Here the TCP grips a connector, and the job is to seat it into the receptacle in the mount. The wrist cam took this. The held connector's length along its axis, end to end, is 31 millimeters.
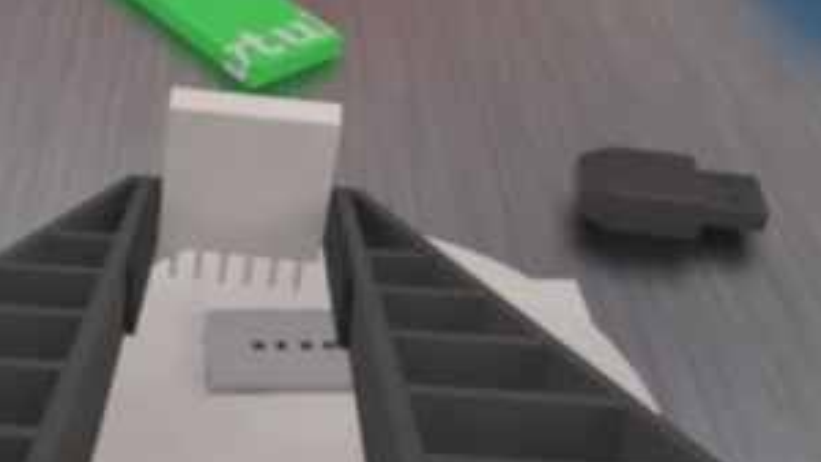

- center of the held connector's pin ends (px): [234, 281]
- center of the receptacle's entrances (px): [317, 344]
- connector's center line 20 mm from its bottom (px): [247, 169]
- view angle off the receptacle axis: 45.7 degrees
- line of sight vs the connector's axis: 47.0 degrees
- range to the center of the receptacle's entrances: 19.9 cm
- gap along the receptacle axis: 14.4 mm
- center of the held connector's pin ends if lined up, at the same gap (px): [323, 270]
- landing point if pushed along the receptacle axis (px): [231, 356]

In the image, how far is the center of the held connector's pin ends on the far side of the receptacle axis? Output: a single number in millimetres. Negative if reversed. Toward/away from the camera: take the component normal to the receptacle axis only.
-3.6

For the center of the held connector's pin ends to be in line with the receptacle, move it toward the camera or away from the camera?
away

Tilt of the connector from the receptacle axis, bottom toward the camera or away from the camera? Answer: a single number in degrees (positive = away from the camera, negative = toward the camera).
1.0

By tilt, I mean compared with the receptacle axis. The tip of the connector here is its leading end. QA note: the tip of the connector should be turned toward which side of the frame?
Right

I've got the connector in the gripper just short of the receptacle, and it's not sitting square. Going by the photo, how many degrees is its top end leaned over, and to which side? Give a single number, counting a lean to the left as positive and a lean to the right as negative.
-4.1°

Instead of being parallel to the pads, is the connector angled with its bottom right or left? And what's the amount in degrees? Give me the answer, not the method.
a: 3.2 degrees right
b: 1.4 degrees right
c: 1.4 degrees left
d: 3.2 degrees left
d

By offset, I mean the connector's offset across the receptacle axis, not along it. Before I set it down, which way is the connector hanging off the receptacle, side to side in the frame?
Left

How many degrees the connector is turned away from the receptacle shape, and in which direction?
4.9° clockwise

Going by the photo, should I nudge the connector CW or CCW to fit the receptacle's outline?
Nudge it 4.9° CCW.
